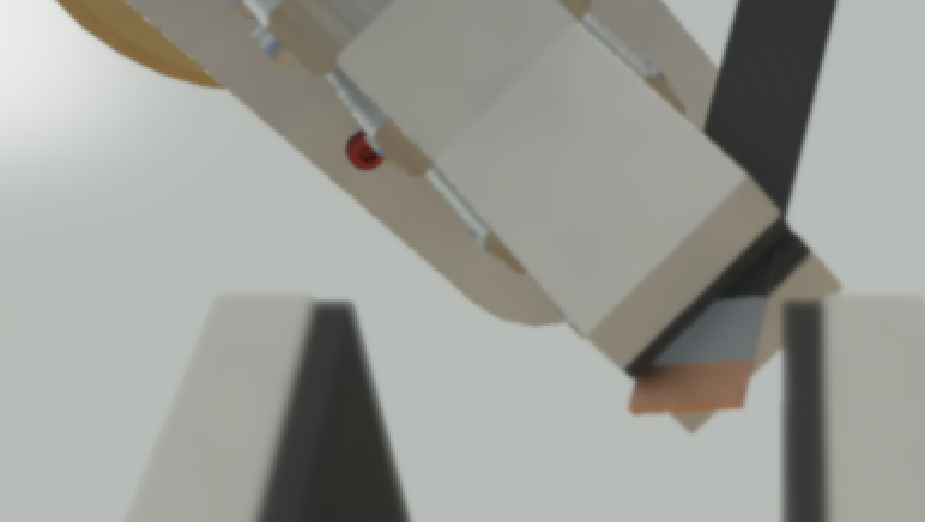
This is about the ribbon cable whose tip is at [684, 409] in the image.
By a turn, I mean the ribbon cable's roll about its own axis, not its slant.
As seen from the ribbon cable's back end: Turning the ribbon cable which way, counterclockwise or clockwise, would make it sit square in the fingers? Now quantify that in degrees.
4.4 degrees clockwise
